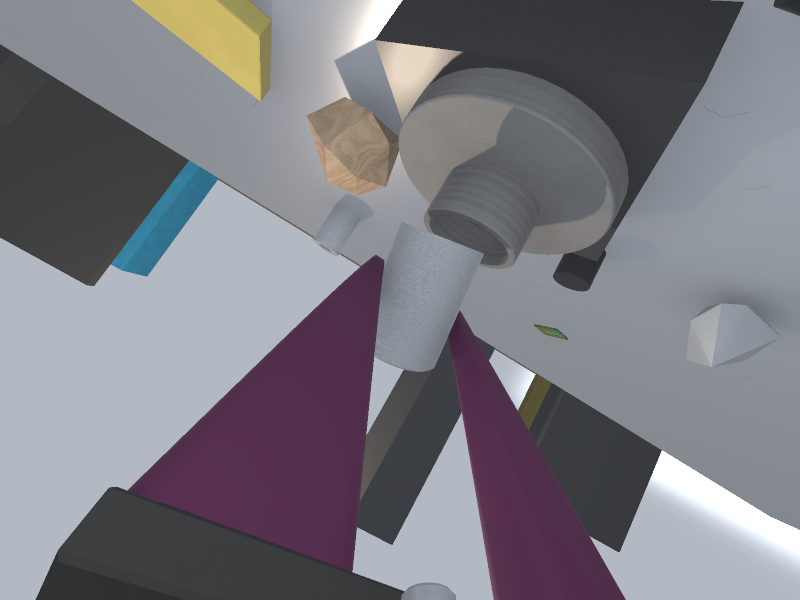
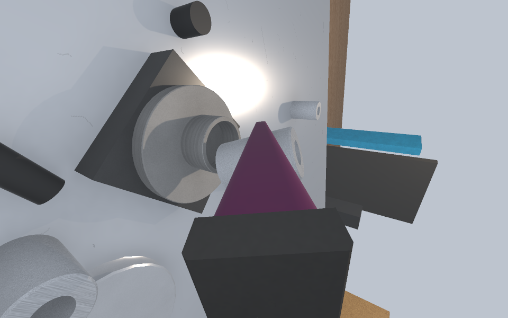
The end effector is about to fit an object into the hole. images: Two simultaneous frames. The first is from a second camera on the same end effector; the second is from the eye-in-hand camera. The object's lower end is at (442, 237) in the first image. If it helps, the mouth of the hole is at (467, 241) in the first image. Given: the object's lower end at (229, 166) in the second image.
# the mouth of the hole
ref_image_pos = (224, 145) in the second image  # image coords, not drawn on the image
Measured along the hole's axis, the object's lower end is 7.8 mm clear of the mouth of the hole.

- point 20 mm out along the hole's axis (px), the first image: (444, 281)
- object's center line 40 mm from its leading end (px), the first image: (405, 329)
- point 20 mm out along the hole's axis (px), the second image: (246, 149)
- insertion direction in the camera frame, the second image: [-0.84, -0.17, 0.52]
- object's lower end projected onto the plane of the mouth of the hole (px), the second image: (220, 164)
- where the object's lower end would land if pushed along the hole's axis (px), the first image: (452, 220)
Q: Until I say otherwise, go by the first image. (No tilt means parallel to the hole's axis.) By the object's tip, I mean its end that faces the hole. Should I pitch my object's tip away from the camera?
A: Yes.
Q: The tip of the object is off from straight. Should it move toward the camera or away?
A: away
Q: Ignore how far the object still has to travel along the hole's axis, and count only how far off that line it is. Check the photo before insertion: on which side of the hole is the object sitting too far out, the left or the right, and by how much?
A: The left, 9 mm
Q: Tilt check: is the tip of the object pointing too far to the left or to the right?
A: left
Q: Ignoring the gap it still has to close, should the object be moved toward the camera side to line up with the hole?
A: No
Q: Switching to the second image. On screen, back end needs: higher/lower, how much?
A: Lower, 22°
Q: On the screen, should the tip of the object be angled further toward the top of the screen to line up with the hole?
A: Yes
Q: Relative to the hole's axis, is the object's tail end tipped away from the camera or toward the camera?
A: away
